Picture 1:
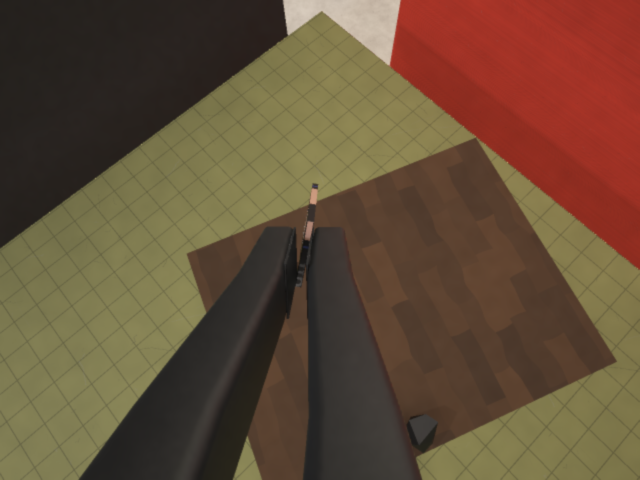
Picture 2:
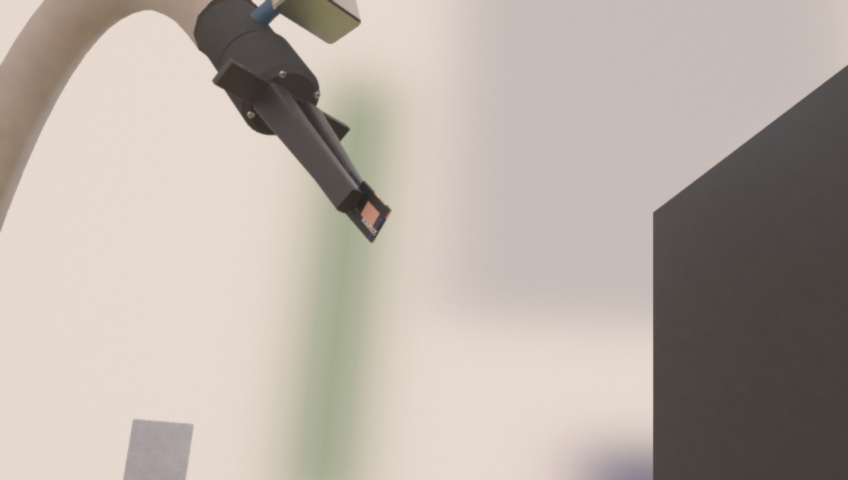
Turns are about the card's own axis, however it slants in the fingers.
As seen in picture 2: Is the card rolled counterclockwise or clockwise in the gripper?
counterclockwise

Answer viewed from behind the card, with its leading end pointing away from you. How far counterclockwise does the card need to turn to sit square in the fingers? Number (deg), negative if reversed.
11

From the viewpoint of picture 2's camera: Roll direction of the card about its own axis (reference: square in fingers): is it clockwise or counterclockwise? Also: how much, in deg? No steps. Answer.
11 deg counterclockwise

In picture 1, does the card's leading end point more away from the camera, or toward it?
away

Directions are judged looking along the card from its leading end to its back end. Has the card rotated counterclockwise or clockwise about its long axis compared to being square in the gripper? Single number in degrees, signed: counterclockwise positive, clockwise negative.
11
